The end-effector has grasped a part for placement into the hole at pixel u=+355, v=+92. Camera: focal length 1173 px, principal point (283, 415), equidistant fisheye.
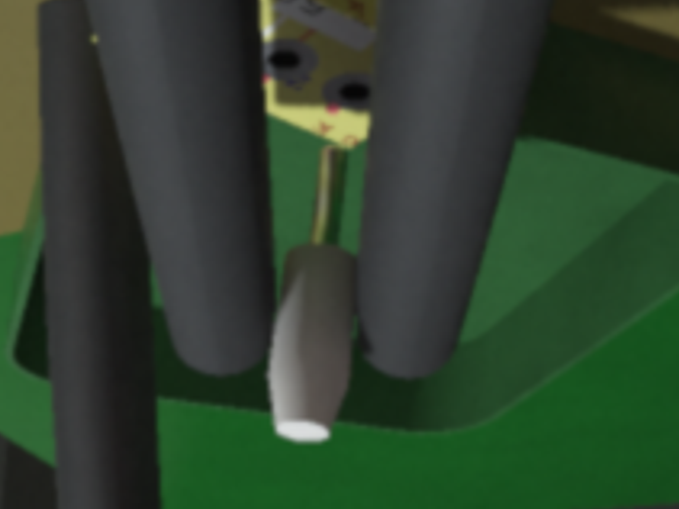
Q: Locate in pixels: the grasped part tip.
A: (334, 150)
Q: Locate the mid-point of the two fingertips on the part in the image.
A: (315, 307)
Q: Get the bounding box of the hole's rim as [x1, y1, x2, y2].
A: [338, 82, 371, 101]
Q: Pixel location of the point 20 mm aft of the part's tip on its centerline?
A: (320, 274)
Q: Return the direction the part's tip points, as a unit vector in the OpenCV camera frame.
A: [0.11, -0.93, 0.35]
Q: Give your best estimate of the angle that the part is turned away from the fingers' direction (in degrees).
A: 89 deg
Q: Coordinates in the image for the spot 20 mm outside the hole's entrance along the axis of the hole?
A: (355, 214)
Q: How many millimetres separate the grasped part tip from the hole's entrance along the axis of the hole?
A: 6.8 mm
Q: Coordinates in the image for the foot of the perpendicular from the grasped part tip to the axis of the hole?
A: (355, 132)
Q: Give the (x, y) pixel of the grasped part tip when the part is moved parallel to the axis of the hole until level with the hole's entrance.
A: (334, 110)
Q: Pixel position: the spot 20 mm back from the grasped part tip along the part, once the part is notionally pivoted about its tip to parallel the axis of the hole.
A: (334, 276)
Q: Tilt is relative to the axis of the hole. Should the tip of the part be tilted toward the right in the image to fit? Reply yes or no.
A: no
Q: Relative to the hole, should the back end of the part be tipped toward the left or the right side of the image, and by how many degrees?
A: Toward the right side, 5 degrees
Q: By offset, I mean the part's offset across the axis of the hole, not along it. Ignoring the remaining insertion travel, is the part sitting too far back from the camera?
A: Yes.
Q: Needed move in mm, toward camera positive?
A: 4.6 mm
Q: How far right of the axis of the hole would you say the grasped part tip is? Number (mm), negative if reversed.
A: -2.9
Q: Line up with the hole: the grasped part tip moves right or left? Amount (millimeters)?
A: Right, 2.9 mm
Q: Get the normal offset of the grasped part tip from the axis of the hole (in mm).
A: 5.4 mm
